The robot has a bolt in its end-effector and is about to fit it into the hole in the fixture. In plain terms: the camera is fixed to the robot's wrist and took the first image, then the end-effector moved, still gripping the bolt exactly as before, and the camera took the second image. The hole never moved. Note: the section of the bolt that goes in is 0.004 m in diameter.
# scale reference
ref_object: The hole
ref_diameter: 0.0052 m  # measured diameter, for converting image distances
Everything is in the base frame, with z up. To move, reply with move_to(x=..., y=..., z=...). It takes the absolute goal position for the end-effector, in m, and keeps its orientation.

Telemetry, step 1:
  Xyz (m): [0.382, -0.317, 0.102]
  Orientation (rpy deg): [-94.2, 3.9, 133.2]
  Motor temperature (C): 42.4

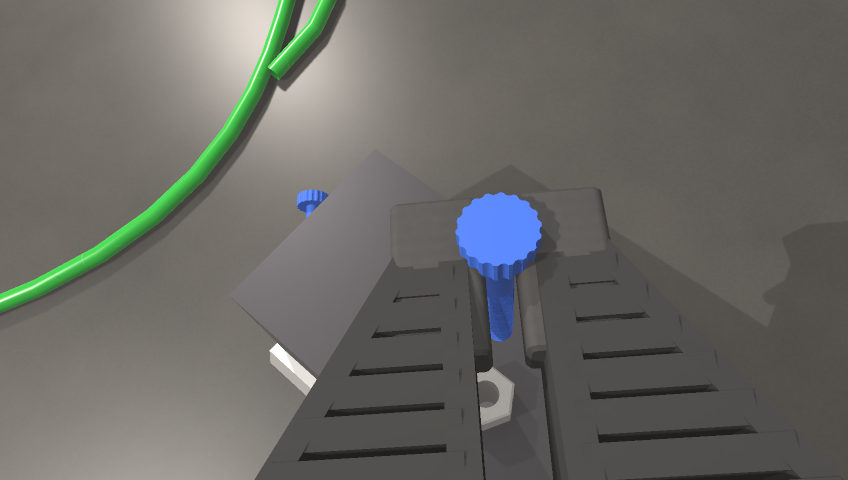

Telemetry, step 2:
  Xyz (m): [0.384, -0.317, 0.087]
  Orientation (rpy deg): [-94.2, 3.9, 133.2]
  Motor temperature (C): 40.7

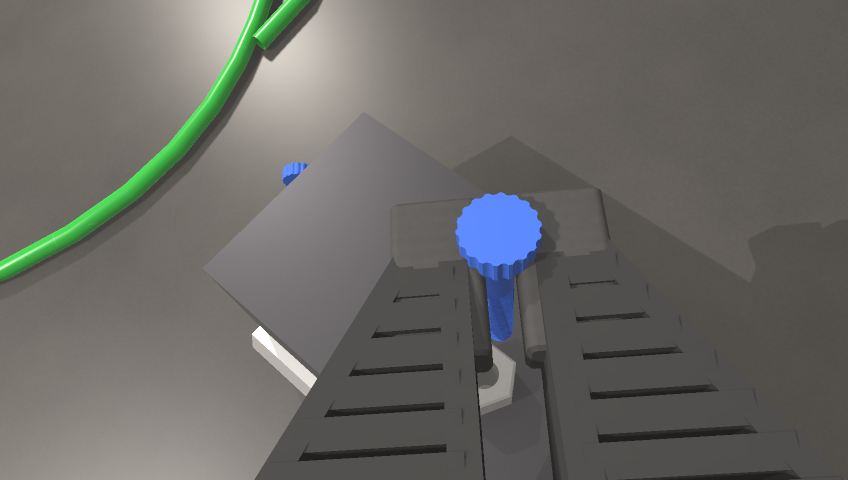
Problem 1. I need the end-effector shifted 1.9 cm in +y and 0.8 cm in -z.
move_to(x=0.384, y=-0.298, z=0.079)
